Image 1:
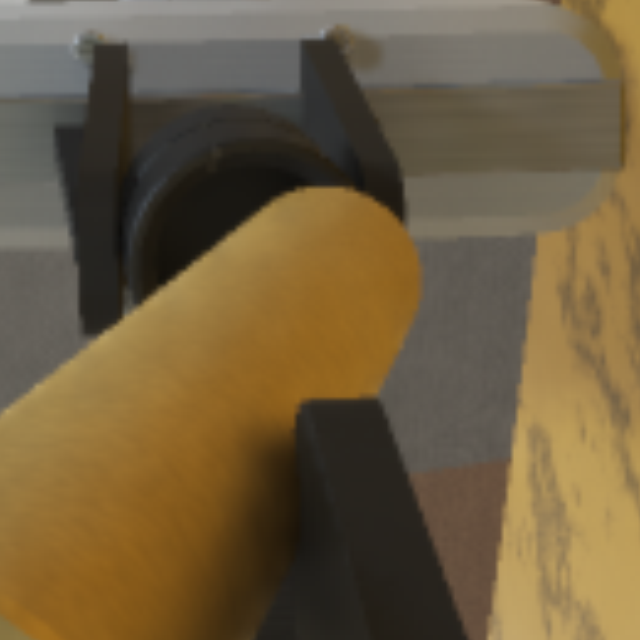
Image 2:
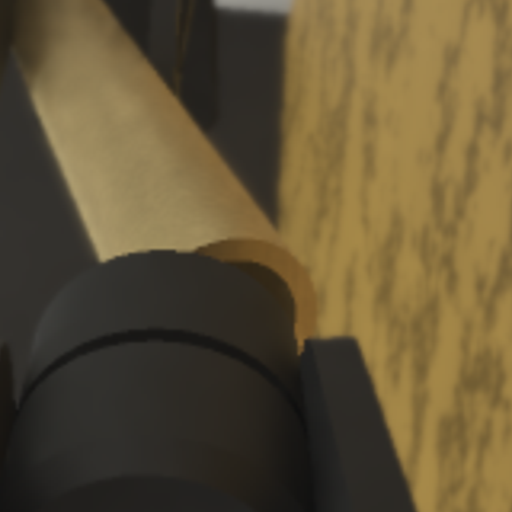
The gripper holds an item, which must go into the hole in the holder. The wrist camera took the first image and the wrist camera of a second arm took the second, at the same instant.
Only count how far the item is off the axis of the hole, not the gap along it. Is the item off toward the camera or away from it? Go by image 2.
toward
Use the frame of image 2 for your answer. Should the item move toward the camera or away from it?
away
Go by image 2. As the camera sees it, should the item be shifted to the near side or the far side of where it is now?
the far side
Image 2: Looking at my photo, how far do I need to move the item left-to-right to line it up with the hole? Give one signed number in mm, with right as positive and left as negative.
-5.5 mm
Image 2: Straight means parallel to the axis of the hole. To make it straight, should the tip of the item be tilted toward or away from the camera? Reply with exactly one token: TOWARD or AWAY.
AWAY
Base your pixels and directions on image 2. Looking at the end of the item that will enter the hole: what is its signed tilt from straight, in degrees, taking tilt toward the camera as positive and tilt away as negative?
3°
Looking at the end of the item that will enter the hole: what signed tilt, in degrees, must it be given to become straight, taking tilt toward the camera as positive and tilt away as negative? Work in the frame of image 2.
-3°
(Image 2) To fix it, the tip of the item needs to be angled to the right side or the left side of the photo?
It needs to be angled to the left side.
